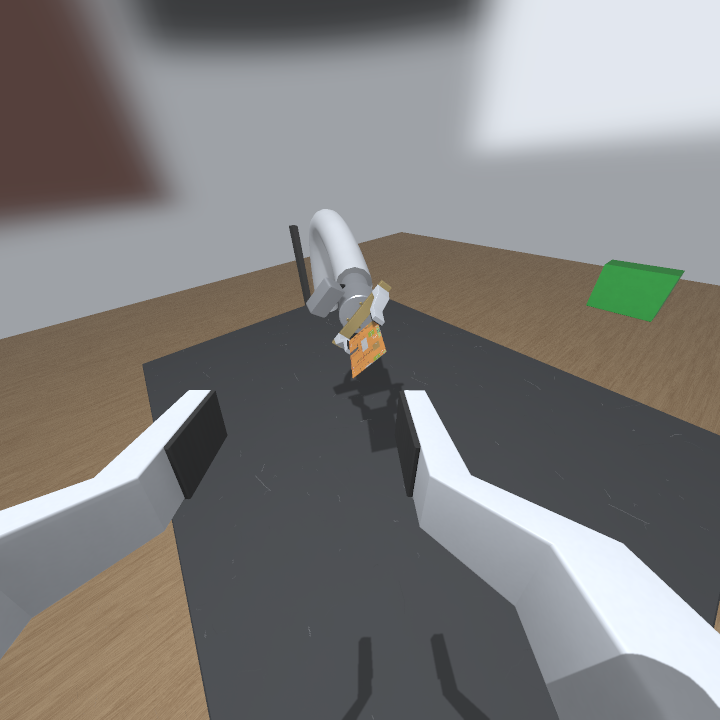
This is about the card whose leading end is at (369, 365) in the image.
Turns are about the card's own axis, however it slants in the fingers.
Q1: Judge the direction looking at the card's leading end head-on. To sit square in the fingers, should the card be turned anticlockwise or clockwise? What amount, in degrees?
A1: 9.2° anticlockwise
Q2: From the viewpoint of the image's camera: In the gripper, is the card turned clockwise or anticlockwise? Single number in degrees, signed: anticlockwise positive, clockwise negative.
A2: -9.2
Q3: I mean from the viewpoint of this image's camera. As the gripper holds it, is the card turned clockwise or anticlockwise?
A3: Clockwise
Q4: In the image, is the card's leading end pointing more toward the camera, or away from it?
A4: Toward
